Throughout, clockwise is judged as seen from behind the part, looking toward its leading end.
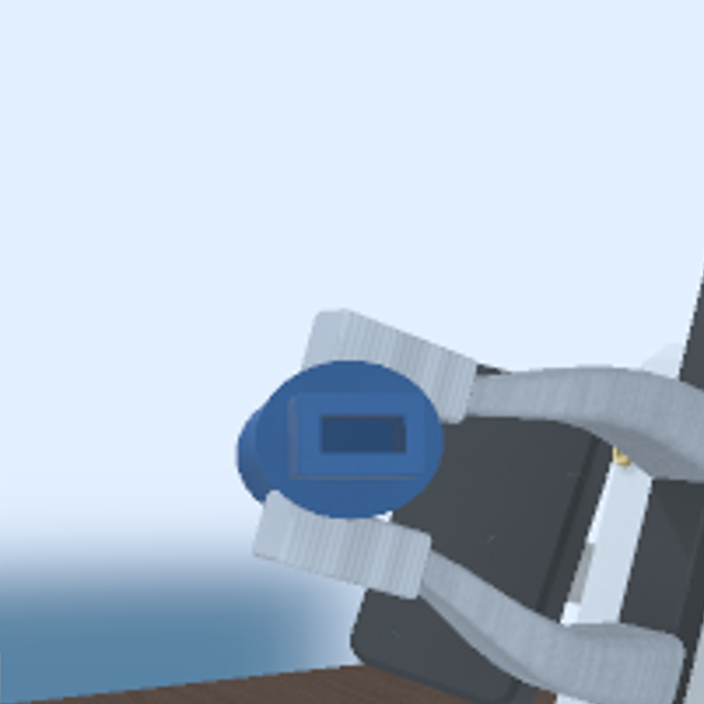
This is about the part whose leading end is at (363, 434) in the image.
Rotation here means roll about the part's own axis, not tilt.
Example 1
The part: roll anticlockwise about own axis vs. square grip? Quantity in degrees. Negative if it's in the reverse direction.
-16
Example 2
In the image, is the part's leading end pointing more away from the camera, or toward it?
Toward
